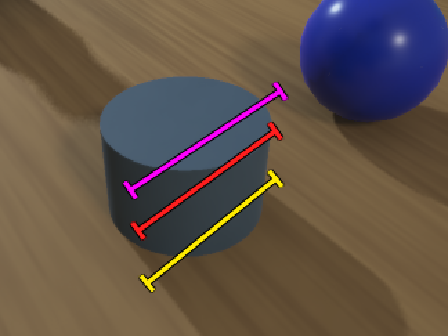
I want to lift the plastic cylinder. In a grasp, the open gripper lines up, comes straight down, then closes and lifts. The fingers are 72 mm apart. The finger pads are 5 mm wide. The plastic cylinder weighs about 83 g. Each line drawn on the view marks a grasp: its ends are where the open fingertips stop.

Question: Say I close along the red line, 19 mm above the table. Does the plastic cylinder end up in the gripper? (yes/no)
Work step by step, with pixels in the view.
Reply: Open fingertips: (138, 230) and (275, 131)
Way in: clear.
The fingers overlap it by 17 mm from their tips.
Width at the pads: 52 mm
Once gripped, the pads press on it about 25° from head-on.
Weight: about 83 g
Center of mass: (185, 161), 13 mm horizontally from the middle of where it's gripped
The pads can hold that.
Answer: yes
